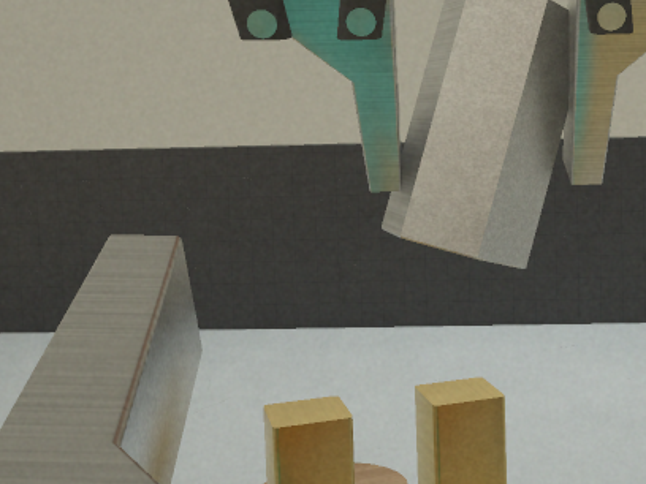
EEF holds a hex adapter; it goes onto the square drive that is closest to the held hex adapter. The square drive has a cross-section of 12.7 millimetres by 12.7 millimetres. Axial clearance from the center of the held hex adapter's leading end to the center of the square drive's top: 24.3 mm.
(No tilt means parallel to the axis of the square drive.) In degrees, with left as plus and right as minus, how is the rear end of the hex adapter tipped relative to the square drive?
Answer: -17°

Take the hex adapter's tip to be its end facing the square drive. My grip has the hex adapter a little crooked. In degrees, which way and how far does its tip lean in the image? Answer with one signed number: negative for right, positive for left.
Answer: 17°
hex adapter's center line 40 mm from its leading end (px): (512, 26)
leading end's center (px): (452, 249)

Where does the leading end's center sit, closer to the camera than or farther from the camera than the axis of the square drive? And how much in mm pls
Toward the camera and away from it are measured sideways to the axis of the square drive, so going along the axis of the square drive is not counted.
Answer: farther, 2 mm

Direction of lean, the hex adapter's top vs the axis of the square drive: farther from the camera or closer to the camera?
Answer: farther

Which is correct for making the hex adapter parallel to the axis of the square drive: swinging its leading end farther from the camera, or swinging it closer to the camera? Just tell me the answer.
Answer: farther
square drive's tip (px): (458, 390)
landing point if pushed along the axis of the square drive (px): (456, 387)
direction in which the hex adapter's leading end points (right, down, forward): [-0.26, 0.96, -0.06]
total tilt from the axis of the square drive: 18°
